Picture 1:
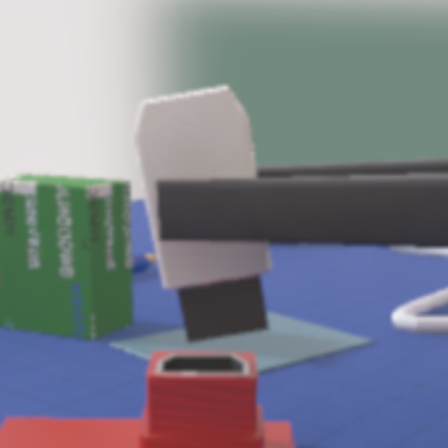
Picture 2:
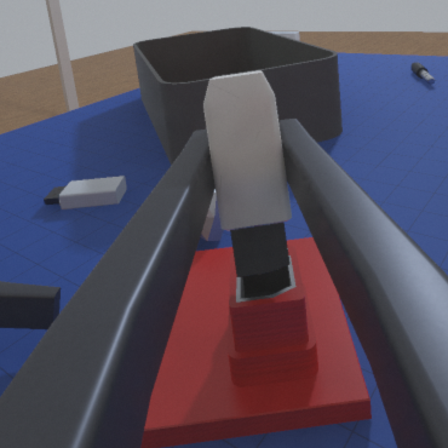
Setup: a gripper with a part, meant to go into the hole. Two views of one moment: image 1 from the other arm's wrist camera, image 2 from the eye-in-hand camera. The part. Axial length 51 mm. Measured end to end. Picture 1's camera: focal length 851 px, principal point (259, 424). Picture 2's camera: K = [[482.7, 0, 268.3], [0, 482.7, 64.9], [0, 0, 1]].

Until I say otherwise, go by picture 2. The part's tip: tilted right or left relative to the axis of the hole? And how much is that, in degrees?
2° right
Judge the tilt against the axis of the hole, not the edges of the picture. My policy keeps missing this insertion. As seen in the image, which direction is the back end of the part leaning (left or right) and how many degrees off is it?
Left, 2 degrees
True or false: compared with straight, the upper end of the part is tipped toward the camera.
False
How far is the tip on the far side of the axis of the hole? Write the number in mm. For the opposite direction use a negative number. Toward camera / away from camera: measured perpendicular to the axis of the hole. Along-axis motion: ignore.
-5.8
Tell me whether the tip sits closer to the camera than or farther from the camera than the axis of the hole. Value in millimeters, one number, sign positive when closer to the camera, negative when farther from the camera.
5.8
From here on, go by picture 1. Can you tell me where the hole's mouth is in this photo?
(203, 363)
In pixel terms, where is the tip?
(228, 327)
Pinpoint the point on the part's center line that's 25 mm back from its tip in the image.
(208, 220)
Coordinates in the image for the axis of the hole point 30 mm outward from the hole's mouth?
(203, 234)
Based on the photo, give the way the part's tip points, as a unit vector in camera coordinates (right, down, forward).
[0.16, 0.90, 0.39]
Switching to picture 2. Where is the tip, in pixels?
(263, 258)
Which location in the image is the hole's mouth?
(264, 273)
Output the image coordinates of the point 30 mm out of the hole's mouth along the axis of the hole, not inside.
(254, 178)
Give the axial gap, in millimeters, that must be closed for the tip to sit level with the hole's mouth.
8.8 mm
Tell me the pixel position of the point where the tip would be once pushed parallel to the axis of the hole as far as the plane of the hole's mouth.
(266, 286)
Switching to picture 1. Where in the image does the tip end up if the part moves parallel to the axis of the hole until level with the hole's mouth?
(227, 364)
